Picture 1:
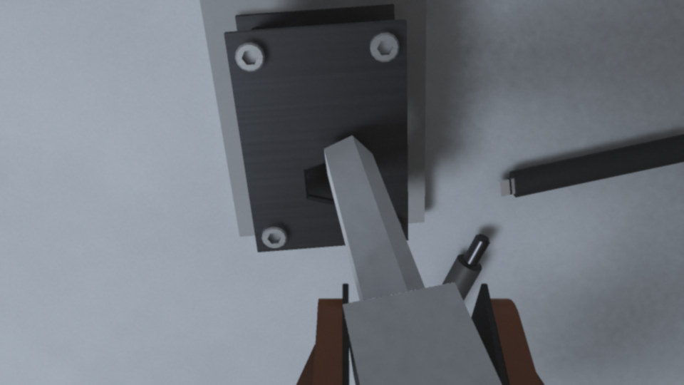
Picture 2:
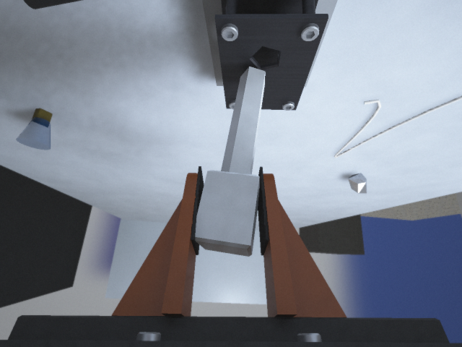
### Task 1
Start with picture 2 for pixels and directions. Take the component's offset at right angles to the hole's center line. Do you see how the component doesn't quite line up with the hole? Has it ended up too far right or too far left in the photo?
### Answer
It's ended up too far left.
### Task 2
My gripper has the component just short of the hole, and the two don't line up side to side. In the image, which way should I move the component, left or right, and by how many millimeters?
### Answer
Right, 5.5 mm
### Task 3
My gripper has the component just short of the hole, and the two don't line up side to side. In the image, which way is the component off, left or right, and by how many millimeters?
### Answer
Left, 5.5 mm
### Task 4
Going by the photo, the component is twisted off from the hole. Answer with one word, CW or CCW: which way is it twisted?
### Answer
CCW
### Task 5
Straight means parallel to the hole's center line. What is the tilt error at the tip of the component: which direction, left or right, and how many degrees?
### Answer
Right, 5°
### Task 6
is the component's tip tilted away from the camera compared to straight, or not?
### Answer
yes
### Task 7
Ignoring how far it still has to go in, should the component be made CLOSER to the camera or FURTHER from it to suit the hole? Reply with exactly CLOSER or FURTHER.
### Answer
CLOSER
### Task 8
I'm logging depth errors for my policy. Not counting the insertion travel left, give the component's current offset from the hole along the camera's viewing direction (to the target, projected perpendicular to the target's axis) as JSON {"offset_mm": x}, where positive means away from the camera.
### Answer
{"offset_mm": 8.1}
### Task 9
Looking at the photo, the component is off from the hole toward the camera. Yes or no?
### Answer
No
